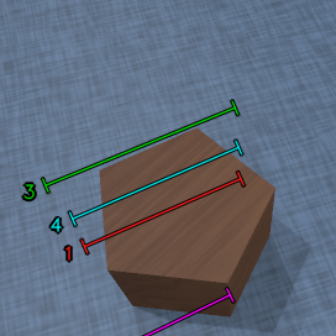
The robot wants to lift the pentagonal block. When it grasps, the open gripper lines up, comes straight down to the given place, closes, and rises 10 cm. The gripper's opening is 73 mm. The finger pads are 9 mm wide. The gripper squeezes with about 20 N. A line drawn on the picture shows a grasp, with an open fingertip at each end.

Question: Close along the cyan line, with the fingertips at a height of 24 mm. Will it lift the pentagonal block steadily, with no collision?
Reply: Yes.
